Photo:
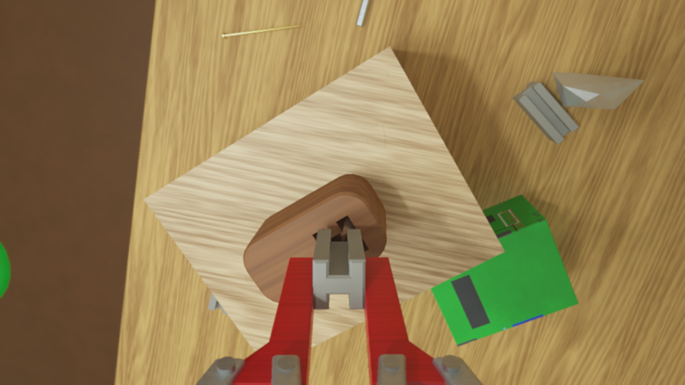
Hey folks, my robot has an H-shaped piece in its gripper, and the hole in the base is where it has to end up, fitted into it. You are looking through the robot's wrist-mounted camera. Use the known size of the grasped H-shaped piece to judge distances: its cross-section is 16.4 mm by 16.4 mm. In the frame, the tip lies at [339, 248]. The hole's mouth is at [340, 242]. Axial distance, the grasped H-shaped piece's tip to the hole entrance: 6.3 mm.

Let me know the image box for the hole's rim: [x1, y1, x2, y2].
[314, 216, 366, 267]
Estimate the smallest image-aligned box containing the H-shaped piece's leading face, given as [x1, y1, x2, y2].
[320, 230, 357, 266]
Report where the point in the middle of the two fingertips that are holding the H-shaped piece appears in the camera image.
[339, 268]
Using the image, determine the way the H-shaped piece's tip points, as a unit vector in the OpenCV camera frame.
[-0.02, -0.16, 0.99]
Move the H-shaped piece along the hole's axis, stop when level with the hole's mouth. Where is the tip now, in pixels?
[340, 242]
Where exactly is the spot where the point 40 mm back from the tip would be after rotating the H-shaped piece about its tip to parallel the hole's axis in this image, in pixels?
[328, 299]
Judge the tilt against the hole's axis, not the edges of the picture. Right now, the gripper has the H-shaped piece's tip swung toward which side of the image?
Left
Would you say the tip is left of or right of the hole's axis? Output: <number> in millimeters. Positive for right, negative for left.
-0.1
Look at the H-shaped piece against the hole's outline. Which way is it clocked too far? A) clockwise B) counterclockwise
A
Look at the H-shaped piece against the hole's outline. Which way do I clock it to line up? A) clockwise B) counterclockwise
B
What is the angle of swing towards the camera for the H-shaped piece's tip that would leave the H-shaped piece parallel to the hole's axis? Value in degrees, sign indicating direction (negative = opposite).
8
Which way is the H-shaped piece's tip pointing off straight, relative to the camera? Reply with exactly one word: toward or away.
away
